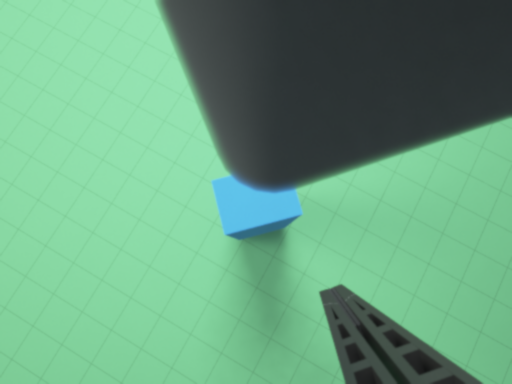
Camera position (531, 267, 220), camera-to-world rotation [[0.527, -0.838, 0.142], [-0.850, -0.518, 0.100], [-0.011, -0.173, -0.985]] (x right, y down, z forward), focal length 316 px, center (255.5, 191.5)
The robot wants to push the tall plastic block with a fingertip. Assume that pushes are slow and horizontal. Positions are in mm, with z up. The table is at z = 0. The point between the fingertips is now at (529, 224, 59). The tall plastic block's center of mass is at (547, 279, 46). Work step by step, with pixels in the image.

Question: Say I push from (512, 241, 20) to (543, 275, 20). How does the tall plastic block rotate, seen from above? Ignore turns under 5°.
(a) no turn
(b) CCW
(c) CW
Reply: Center of mass: (257, 210)
Path: (279, 297) to (259, 223)
The line of the push goes through the center of mass.
That leaves almost no lever to turn it.
Answer: a
